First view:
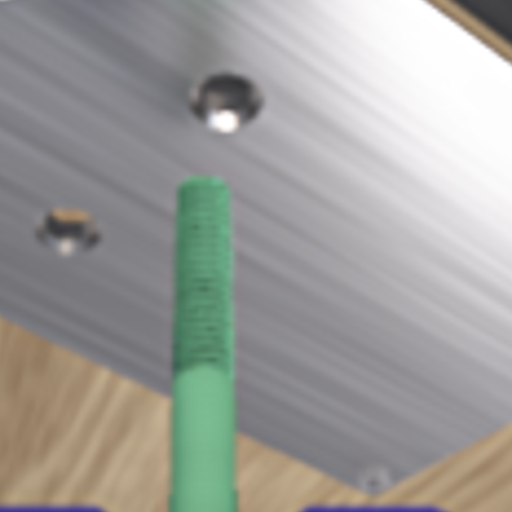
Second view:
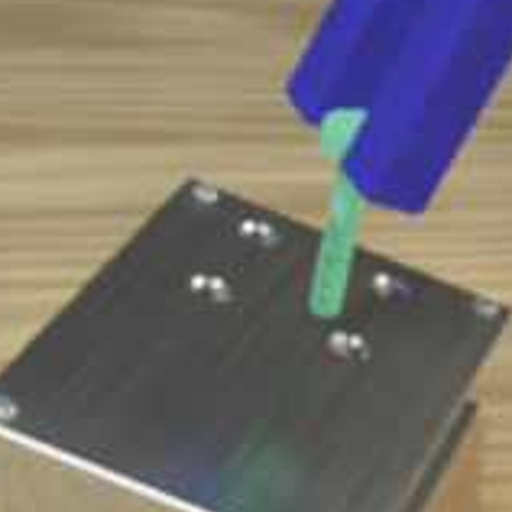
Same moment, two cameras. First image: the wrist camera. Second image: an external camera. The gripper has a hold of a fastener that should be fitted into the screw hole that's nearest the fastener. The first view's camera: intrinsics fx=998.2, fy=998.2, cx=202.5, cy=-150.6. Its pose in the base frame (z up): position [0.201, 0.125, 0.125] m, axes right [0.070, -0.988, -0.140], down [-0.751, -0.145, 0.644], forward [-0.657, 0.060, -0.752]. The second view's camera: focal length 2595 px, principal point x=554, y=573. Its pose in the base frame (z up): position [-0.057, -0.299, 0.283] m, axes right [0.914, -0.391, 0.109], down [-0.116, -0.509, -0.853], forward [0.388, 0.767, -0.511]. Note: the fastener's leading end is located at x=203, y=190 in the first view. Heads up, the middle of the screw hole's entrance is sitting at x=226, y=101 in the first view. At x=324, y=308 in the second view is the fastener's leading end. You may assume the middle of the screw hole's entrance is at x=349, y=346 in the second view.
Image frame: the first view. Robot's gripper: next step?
Swing the fastener's rear end 5.8° towards the camera, pivoting on its tip. Shift the fastener 3 mm right and 6 mm towards the camera. Then guide it straight in.
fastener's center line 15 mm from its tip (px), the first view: x=203, y=326
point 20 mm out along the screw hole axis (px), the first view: x=229, y=257
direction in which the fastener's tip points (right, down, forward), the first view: [0.00, -0.60, 0.80]
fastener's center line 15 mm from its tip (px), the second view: x=338, y=241
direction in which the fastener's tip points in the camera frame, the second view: [-0.23, 0.78, 0.58]
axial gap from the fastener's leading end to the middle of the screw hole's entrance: 7 mm
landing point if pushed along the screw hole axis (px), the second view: x=315, y=338
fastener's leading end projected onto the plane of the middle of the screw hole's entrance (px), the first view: x=203, y=141
